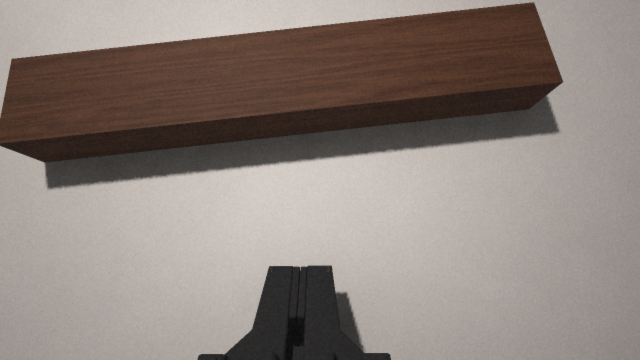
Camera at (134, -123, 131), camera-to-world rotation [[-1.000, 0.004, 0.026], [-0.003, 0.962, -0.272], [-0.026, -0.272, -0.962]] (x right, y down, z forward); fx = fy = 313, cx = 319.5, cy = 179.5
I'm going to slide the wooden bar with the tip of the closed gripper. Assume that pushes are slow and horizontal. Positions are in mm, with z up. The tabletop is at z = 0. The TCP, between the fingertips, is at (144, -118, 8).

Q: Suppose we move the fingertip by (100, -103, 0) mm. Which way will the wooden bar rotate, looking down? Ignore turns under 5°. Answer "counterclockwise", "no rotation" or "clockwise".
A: clockwise

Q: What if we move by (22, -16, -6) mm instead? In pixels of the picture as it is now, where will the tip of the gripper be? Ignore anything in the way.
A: (249, 240)

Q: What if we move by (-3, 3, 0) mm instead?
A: (310, 290)

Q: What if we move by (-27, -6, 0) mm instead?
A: (374, 265)
